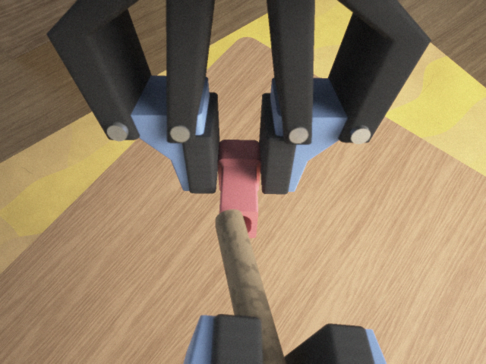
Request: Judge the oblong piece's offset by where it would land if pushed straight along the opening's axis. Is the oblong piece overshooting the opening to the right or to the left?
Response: left
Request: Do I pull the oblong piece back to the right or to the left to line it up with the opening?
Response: right
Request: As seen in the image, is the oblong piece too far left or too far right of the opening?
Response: Too far left
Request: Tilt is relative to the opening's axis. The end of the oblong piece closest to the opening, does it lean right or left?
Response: It leans left.
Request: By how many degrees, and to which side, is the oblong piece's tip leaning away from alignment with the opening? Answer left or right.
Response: 13.6 degrees, left
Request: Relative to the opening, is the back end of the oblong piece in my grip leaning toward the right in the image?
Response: Yes
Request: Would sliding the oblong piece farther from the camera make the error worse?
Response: No
